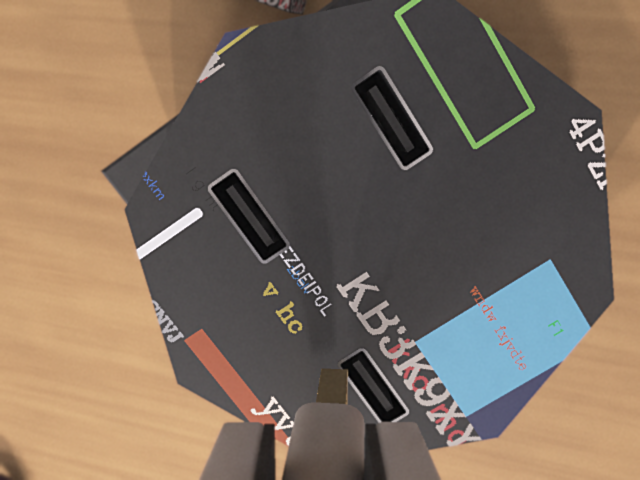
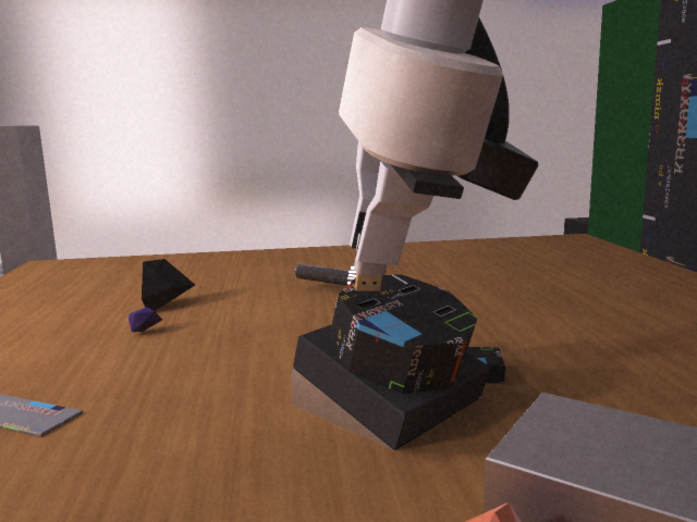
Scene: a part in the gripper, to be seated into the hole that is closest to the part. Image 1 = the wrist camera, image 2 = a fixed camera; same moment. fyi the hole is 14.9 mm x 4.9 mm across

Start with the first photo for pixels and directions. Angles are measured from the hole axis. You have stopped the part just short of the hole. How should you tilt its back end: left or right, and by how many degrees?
Right, 6°
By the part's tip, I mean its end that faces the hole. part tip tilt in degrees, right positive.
6
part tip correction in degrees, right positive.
-6
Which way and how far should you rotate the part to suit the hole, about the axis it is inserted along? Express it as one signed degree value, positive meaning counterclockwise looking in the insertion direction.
+34°
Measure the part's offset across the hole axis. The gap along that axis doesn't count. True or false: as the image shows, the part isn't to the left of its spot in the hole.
False
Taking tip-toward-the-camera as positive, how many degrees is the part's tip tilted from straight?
3 degrees
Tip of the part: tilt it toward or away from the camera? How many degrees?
Away, 3°
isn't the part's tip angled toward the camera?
yes
